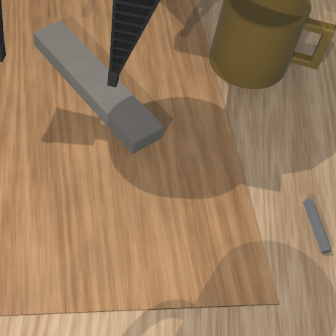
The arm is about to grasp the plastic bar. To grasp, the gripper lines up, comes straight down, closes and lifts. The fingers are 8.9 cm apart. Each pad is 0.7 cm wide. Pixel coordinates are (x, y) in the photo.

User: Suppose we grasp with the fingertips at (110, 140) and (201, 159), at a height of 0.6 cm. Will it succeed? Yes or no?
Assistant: No
